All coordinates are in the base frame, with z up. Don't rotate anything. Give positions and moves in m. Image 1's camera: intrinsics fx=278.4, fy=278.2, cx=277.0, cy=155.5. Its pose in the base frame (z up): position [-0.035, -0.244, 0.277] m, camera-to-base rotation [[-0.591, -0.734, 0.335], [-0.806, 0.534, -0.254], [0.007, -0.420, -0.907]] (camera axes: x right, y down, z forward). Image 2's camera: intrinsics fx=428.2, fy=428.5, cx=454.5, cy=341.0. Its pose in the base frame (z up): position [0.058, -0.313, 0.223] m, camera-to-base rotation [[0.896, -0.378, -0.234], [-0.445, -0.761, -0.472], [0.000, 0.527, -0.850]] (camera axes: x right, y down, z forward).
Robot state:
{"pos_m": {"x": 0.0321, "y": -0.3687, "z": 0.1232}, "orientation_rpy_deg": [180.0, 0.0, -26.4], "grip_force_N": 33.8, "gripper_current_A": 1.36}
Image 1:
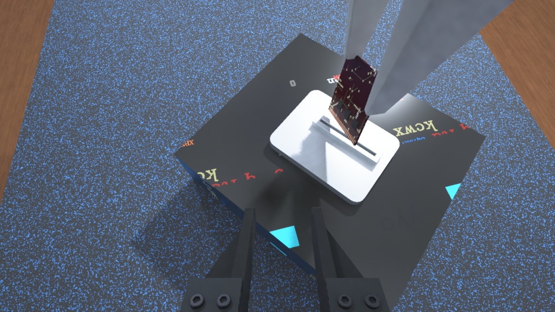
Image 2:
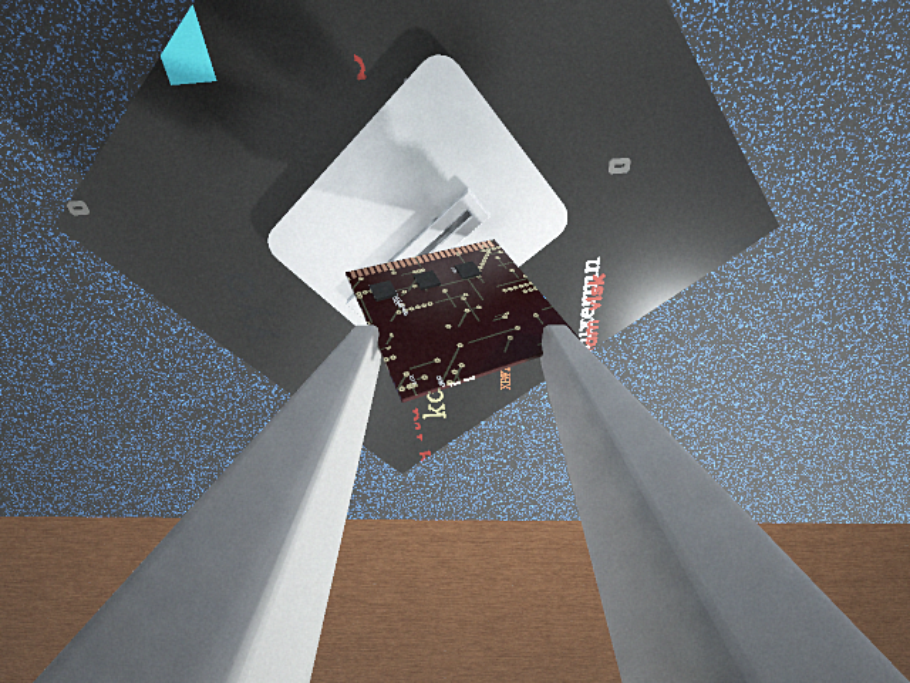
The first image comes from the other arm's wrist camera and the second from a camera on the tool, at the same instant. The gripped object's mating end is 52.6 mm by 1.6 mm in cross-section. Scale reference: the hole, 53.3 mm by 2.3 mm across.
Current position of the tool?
{"x": 0.0321, "y": -0.3687, "z": 0.1232}

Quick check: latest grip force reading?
33.8 N
